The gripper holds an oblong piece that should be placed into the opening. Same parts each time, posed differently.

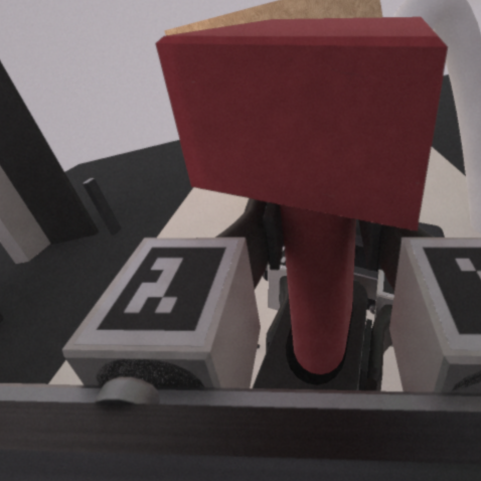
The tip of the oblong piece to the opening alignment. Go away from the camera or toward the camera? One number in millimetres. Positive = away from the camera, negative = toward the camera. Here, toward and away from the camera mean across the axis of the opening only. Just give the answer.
-0.3

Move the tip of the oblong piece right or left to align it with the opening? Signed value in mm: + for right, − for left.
-1.1

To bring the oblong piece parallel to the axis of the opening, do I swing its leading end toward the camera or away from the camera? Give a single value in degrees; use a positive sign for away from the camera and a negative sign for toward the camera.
0

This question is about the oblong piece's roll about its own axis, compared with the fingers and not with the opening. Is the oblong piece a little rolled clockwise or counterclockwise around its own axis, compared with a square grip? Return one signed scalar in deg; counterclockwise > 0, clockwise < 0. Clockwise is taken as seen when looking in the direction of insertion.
-16

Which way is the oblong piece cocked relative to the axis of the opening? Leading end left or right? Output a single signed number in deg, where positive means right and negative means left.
0

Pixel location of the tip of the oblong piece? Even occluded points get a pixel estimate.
(324, 322)

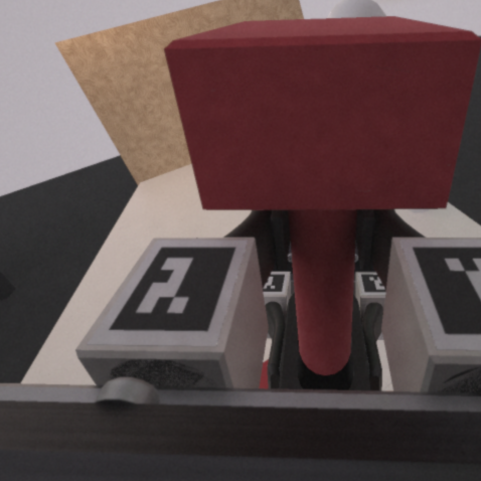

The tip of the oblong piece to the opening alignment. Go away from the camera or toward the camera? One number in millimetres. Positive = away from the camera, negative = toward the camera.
0.0

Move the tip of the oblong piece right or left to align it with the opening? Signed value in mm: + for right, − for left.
0.0

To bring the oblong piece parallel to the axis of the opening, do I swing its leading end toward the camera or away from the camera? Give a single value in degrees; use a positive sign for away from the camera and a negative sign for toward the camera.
0

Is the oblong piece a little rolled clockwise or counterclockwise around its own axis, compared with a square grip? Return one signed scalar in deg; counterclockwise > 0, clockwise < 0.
0

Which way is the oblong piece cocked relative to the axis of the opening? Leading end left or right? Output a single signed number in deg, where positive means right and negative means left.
0

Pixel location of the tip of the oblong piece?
(324, 322)

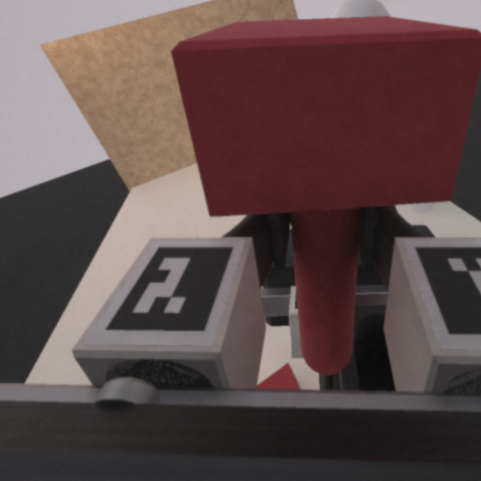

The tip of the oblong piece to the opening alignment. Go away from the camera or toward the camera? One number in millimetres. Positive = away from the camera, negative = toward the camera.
-3.0

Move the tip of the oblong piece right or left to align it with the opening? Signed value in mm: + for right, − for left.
20.9

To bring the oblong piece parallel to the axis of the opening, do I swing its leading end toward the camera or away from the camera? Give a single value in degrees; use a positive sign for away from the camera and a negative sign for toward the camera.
0

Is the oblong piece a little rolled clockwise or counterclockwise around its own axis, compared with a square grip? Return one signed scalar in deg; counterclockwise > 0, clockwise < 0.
5

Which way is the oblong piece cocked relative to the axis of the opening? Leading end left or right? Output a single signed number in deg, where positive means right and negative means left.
0

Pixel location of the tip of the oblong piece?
(324, 322)

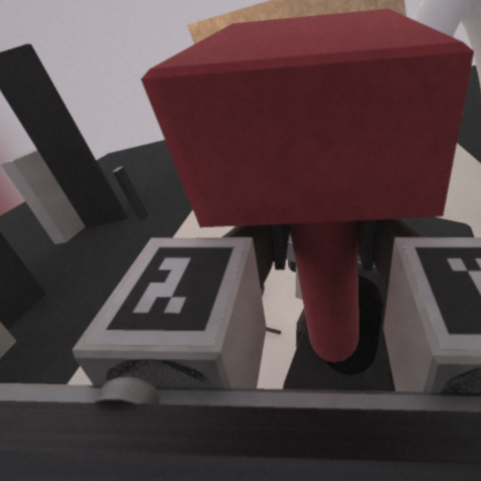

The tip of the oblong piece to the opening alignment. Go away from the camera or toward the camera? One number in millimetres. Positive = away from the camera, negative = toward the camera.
-1.1

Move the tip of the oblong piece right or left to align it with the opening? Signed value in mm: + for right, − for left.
6.6

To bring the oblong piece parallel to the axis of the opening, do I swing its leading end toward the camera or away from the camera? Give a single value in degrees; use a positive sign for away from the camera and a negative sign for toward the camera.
-3

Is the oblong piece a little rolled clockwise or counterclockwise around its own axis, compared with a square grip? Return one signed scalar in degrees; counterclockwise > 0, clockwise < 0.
0

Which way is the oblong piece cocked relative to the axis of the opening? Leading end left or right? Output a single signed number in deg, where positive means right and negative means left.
2

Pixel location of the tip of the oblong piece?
(332, 310)

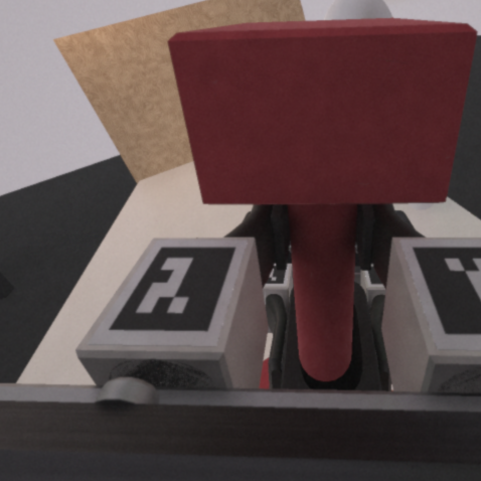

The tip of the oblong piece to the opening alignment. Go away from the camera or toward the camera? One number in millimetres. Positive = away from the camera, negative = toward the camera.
-1.5

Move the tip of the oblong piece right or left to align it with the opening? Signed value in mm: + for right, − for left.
1.9

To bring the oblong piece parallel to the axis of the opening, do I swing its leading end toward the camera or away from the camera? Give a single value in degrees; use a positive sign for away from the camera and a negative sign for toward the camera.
2

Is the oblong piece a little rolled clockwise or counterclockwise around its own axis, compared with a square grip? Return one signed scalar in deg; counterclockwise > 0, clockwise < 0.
0

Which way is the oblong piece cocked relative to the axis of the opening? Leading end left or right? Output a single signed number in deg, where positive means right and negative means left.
0

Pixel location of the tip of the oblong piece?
(324, 327)

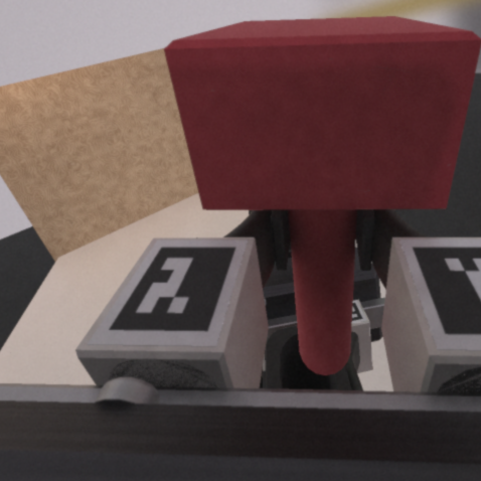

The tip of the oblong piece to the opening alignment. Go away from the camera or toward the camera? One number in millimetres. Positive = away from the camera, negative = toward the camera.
-3.0

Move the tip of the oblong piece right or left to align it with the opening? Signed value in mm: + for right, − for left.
-6.5

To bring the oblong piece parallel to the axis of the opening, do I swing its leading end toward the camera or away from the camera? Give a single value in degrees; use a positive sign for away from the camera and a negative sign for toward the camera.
-8

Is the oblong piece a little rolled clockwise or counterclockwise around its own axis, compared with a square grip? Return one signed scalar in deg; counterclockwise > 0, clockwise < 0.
0

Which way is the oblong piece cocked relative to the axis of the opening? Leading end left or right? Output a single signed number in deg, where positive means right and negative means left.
0

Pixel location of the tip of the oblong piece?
(324, 322)

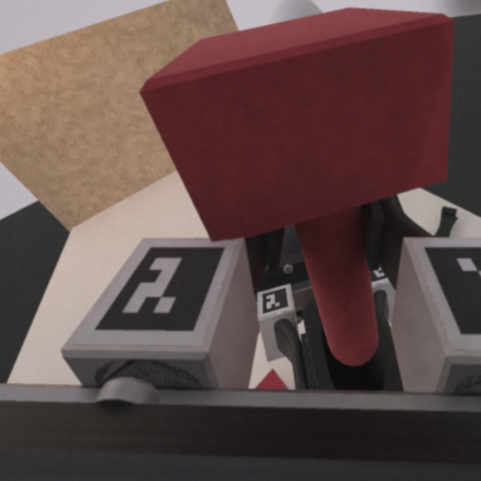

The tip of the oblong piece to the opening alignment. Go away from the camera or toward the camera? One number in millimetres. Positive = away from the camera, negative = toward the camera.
-2.2

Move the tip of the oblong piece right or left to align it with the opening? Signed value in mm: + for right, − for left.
0.8

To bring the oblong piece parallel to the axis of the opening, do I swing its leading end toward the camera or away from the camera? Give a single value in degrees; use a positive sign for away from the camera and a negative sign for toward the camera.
-2

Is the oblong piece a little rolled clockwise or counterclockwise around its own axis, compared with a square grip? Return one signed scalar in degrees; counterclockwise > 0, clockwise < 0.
13

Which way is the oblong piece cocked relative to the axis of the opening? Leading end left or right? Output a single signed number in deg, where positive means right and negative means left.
5

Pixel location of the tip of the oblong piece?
(346, 314)

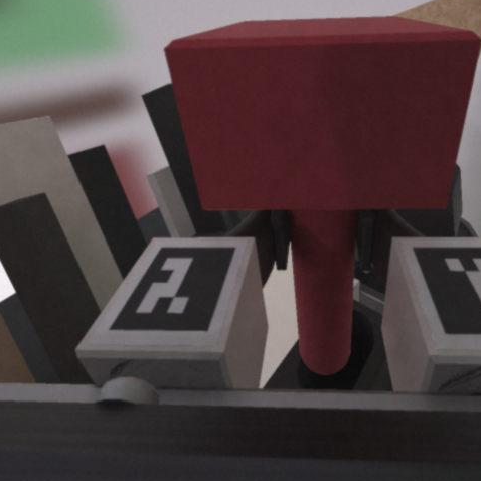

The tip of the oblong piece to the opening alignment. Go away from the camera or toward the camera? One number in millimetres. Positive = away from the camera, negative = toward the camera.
-2.8

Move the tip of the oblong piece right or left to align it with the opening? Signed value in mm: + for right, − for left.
2.5

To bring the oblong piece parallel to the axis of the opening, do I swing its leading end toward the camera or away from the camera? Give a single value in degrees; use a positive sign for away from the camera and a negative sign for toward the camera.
-7

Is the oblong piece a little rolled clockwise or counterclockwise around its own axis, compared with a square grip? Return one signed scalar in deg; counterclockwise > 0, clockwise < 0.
0

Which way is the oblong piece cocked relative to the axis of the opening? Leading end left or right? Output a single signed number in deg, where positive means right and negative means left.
-6

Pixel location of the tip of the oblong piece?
(324, 322)
